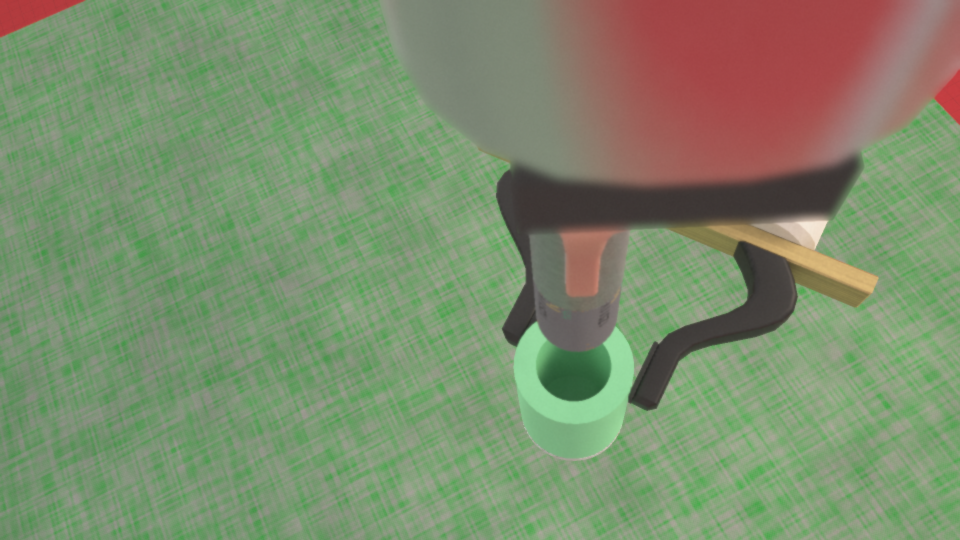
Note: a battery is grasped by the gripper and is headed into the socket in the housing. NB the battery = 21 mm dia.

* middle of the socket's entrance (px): (573, 365)
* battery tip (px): (576, 314)
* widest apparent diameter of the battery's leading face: 81 px
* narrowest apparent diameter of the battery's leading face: 74 px
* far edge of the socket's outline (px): (574, 330)
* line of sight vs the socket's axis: 19.0 degrees
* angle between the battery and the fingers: 0.0 degrees
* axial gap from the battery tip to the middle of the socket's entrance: 27 mm
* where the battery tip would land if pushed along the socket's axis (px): (575, 350)
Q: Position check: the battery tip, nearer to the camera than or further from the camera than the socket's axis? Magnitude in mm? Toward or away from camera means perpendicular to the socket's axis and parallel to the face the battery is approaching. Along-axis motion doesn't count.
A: further, 5 mm
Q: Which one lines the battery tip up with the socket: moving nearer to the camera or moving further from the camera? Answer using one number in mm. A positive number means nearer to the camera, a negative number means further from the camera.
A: 5
